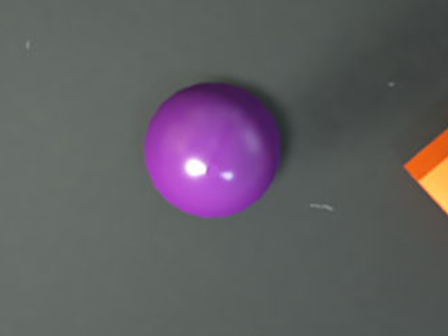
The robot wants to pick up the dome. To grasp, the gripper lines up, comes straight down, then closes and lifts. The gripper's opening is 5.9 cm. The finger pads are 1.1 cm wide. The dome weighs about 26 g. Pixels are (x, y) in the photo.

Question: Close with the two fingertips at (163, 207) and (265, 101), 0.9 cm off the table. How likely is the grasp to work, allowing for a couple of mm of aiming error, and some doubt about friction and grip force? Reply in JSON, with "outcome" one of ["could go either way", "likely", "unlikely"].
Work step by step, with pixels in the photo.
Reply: Way in: clear.
The fingers overlap it by 1.8 cm from their tips.
Width at the pads: 5.1 cm
Once gripped, the pads press on it about 20° from head-on.
Weight: about 26 g
Center of mass: (212, 156), 0.1 cm horizontally from the middle of where it's gripped
The pads can hold that.
Answer: {"outcome": "likely"}
